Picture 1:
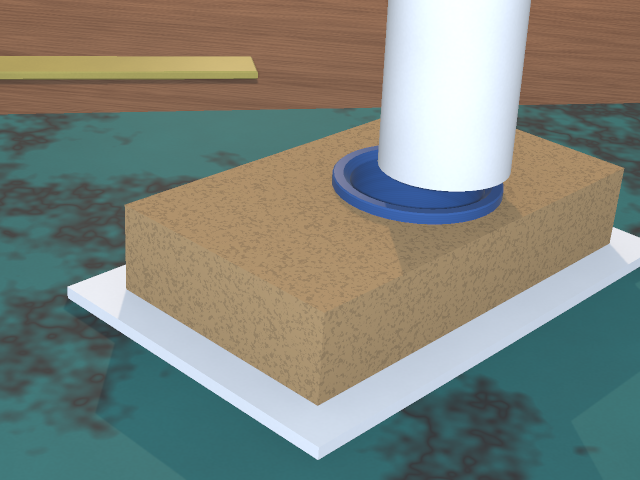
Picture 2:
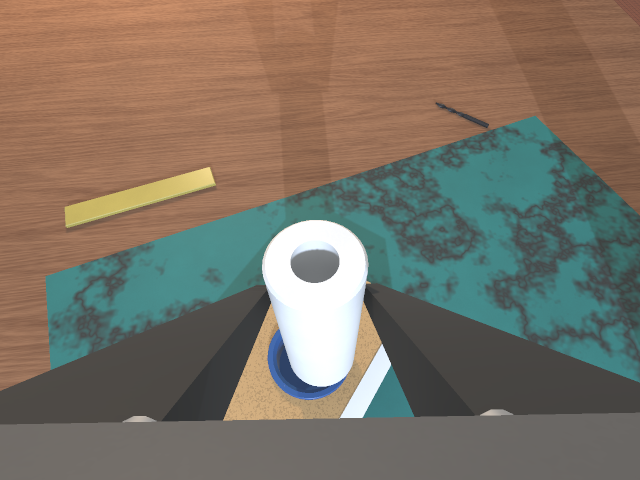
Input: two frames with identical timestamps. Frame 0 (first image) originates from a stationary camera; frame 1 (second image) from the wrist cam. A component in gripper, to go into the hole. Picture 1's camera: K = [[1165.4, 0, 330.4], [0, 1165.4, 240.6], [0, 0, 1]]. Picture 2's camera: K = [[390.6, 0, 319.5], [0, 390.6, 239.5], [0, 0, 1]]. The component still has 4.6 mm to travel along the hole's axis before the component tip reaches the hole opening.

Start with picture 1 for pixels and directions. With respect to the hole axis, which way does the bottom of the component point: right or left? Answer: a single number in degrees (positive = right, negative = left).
+1

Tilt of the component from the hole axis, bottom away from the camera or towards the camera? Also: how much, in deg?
Towards, 2°

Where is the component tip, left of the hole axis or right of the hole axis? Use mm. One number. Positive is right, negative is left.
+7

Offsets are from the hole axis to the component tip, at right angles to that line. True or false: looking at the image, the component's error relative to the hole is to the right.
True

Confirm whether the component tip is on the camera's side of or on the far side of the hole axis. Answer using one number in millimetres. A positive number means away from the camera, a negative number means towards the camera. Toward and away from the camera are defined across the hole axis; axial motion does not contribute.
-1

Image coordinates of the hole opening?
(418, 176)

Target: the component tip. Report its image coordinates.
(444, 165)

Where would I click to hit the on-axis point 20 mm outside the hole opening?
(425, 110)

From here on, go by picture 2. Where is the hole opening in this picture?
(309, 354)

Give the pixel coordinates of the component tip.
(321, 352)

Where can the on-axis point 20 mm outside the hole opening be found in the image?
(308, 343)

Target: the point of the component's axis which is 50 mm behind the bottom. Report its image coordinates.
(319, 319)

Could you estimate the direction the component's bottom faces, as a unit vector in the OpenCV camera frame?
[0.03, 0.55, 0.83]

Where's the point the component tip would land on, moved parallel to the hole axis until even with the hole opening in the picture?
(321, 354)

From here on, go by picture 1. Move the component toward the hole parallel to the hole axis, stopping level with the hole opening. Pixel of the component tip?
(442, 180)

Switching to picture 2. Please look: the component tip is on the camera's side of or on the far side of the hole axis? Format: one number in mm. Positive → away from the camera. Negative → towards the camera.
-1

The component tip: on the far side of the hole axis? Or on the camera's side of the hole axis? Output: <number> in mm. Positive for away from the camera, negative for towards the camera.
-1

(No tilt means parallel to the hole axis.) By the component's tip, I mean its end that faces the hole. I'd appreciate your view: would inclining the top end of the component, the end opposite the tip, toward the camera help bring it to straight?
Yes

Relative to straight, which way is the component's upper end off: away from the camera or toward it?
Its upper end is off away from the camera.
